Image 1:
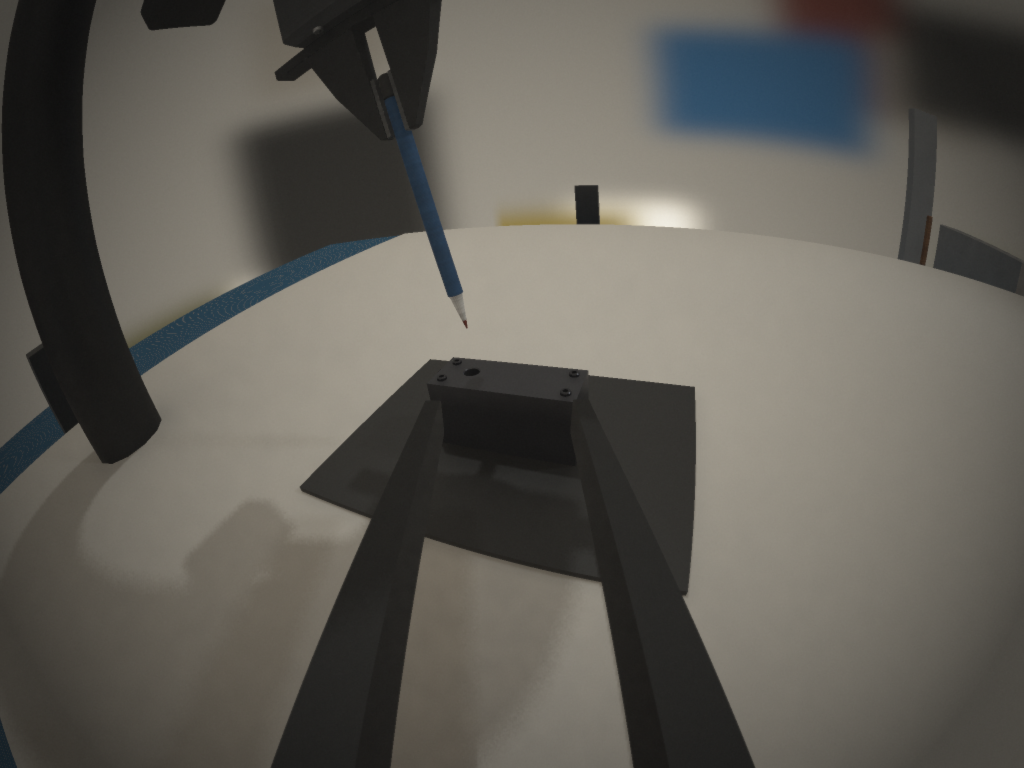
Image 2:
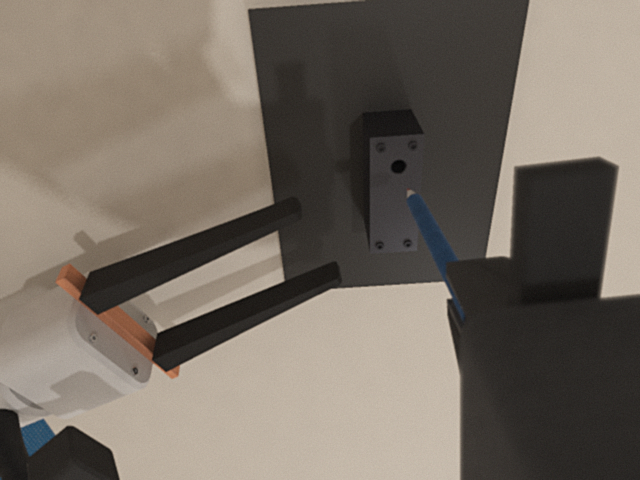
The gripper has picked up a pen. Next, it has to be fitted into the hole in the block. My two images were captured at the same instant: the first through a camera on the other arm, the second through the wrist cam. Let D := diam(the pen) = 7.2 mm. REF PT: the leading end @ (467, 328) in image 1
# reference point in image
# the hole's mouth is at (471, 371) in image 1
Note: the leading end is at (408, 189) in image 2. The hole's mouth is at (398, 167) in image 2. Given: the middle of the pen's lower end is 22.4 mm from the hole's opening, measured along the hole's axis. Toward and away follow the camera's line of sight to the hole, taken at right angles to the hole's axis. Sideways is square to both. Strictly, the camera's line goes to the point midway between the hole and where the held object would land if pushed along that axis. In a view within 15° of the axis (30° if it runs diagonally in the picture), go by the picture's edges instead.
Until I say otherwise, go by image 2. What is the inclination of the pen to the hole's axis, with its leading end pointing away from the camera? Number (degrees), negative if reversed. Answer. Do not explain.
+10
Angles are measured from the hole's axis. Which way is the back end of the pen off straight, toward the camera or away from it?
Toward the camera, by 10°.
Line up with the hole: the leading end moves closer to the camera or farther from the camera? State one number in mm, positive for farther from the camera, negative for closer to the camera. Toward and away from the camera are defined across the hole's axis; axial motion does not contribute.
-0.9
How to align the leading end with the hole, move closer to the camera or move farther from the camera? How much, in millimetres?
0.9 mm closer
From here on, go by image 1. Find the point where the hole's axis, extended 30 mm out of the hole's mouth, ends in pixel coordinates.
(462, 313)
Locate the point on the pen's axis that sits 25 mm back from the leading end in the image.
(449, 277)
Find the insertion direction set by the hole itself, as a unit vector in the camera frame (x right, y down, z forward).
[0.09, 0.85, 0.51]
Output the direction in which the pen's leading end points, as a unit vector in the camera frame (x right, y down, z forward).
[0.27, 0.85, 0.45]
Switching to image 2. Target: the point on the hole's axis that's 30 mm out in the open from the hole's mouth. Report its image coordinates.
(409, 196)
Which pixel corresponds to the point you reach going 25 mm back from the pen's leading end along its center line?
(418, 207)
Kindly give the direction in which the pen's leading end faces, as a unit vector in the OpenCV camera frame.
[0.00, -0.41, 0.91]
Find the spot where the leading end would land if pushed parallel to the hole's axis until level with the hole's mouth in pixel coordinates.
(400, 168)
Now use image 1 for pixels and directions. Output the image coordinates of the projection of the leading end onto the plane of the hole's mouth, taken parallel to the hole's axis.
(473, 370)
